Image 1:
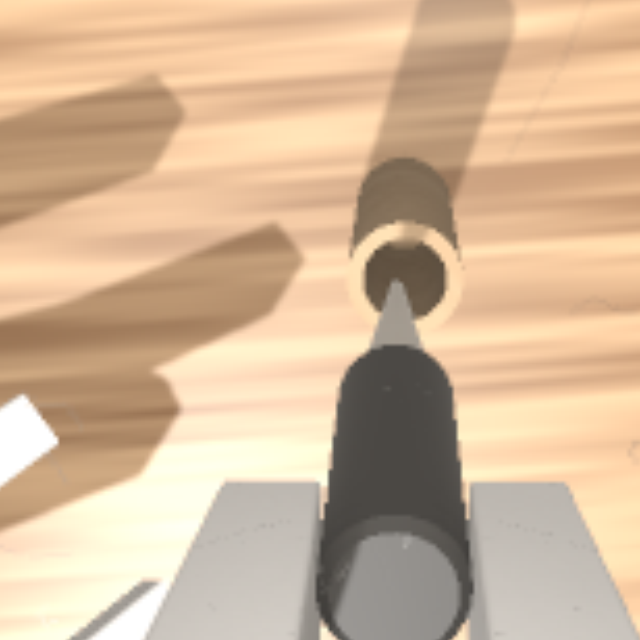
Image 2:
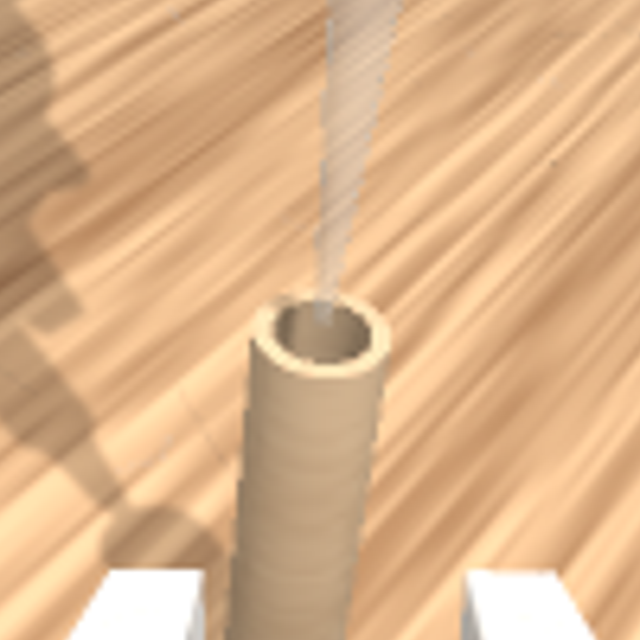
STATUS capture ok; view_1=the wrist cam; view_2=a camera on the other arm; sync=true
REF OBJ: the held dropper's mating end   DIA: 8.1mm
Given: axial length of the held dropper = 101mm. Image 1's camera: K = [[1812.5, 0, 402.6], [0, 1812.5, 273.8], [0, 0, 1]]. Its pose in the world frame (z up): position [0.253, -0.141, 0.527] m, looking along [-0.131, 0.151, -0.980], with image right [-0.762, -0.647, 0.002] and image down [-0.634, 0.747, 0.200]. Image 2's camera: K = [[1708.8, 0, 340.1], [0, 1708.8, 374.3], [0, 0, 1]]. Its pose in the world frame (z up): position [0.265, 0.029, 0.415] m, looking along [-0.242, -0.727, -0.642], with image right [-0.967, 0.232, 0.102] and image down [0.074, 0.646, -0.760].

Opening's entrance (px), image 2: (322, 331)
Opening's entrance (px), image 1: (404, 279)
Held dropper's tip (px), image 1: (396, 287)
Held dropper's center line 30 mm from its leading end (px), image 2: (355, 69)
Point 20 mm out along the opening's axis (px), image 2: (341, 173)

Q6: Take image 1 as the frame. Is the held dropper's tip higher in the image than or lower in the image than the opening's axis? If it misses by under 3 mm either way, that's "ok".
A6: ok
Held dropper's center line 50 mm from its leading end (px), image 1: (395, 396)
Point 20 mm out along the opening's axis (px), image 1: (405, 314)
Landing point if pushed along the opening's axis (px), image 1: (396, 283)
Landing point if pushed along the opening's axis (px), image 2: (319, 338)
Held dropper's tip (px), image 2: (321, 319)
